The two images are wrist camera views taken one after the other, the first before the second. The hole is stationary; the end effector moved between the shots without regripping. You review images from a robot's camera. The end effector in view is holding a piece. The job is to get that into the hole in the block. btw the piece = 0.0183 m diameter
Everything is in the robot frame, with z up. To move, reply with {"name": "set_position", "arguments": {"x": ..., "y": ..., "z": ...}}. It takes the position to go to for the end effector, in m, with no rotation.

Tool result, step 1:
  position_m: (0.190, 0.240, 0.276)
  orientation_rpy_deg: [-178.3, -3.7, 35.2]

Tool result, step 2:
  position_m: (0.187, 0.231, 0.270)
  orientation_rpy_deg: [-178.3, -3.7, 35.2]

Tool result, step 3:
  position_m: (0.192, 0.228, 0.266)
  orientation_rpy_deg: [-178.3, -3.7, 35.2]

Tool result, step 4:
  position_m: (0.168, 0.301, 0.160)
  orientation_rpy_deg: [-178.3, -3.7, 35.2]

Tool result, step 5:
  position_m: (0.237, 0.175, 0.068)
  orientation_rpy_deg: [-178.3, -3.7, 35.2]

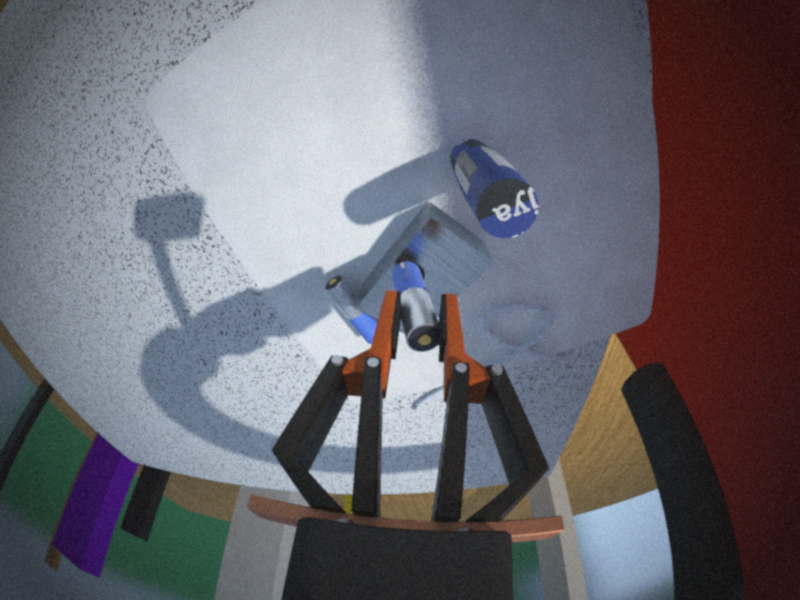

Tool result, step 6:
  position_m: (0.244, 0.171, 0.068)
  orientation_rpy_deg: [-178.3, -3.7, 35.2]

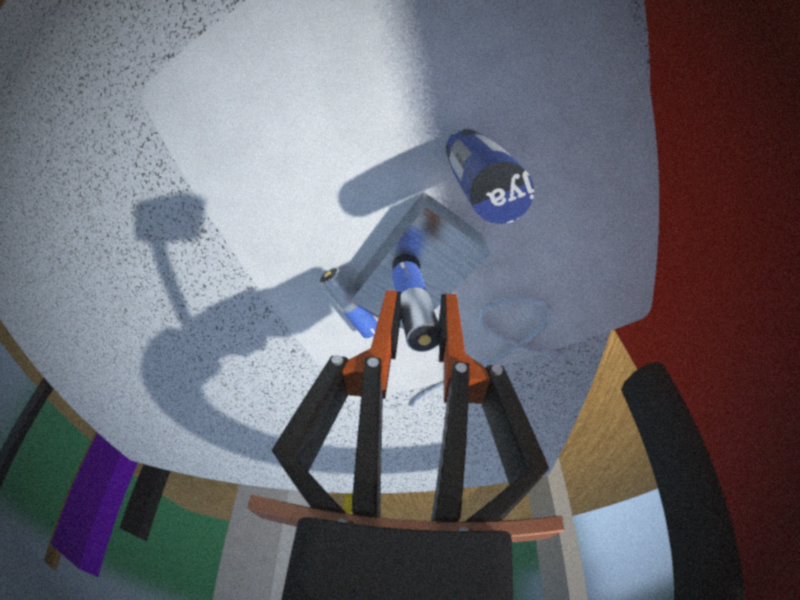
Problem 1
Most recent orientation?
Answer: [-178.3, -3.7, 35.2]
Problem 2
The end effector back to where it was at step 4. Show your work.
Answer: Now at (0.244, 0.171, 0.068)
Move by (-0.076, 0.130, 0.092)
x: 0.244 - 0.076 = 0.168
y: 0.171 + 0.130 = 0.301
z: 0.068 + 0.092 = 0.160
Answer: {"name": "set_position", "arguments": {"x": 0.168, "y": 0.301, "z": 0.160}}
